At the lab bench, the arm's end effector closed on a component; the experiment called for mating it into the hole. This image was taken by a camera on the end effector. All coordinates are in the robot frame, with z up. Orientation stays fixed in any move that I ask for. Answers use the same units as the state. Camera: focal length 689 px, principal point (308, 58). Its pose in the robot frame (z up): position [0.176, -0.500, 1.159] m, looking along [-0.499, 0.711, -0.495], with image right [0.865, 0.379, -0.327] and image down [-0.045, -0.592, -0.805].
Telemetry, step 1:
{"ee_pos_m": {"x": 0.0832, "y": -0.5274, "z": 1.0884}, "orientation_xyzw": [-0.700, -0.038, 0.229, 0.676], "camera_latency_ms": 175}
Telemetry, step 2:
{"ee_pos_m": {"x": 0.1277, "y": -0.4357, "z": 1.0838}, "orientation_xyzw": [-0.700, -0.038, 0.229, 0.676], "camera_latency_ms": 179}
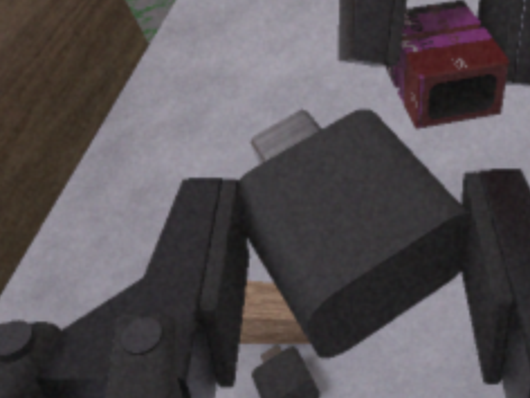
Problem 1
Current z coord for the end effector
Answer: 1.0838 m

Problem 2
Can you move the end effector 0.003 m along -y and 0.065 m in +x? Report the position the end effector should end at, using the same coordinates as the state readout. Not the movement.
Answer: {"x": 0.1927, "y": -0.4387, "z": 1.0838}

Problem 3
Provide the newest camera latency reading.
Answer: 179 ms

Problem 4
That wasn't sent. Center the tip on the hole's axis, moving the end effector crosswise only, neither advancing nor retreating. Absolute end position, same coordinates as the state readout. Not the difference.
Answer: {"x": 0.1544, "y": -0.4169, "z": 1.0746}
